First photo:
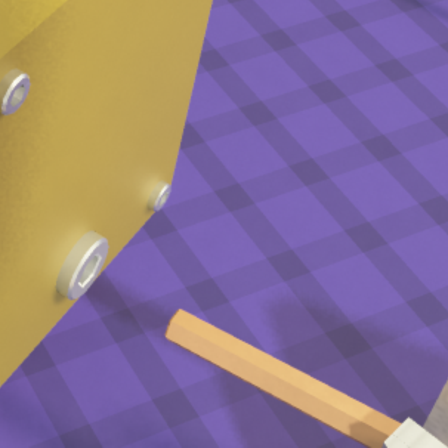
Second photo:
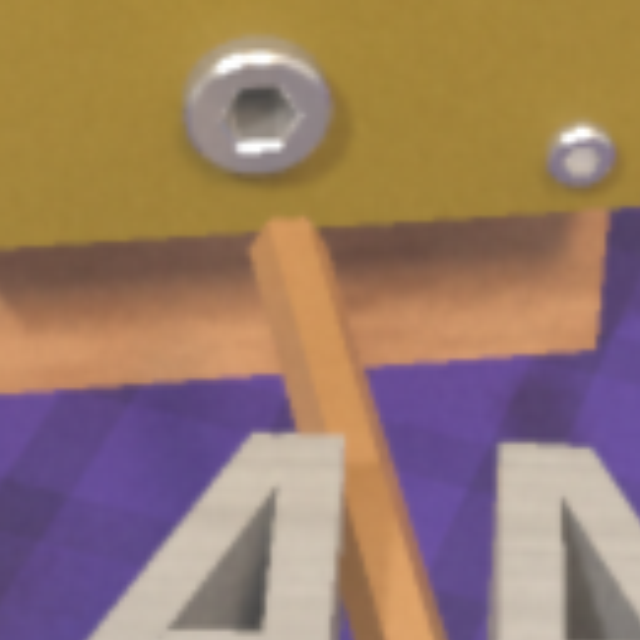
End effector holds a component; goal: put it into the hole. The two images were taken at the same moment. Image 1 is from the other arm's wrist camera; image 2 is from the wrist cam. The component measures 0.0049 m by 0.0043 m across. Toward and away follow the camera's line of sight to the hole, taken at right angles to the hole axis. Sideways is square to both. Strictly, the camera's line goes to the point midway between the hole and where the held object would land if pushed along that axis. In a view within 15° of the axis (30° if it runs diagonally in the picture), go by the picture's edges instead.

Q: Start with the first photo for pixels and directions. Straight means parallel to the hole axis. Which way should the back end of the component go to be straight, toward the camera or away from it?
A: Away from the camera, by 3°.

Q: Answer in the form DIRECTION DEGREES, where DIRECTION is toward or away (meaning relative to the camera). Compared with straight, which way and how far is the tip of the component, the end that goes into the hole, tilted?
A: away 3

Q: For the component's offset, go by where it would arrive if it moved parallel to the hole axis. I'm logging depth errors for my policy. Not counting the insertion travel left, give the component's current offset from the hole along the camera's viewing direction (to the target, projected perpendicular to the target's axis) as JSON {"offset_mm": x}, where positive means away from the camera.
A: {"offset_mm": 0.7}

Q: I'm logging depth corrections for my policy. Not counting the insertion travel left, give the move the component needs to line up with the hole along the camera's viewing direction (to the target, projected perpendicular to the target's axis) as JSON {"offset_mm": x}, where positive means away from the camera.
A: {"offset_mm": -0.7}

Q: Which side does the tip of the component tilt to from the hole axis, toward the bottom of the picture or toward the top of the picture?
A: down

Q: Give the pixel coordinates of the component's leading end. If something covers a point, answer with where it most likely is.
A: [172, 323]

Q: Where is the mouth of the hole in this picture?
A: [90, 270]

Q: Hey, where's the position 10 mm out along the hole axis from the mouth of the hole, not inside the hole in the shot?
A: [151, 309]

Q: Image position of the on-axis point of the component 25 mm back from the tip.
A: [352, 419]

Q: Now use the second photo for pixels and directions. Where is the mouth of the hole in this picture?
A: [259, 118]

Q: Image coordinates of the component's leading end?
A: [286, 244]

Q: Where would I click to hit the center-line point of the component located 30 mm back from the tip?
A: [369, 531]

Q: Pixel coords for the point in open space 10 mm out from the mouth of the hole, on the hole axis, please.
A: [277, 206]

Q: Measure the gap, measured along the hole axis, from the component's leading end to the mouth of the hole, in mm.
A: 13.2 mm

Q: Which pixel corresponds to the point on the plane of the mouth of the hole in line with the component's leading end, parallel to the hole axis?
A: [263, 126]

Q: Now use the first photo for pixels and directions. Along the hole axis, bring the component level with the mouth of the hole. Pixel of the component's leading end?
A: [90, 272]

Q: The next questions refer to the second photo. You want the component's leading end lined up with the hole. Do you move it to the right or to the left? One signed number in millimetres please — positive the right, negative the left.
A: -0.1

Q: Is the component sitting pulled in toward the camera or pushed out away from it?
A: Pushed out away from the camera, 0.7 mm.

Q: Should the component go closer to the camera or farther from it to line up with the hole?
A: Closer

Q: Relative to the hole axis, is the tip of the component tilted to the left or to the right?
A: left

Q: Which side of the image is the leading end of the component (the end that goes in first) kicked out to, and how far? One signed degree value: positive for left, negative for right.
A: 3°

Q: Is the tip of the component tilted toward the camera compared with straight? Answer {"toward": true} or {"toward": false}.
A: {"toward": false}
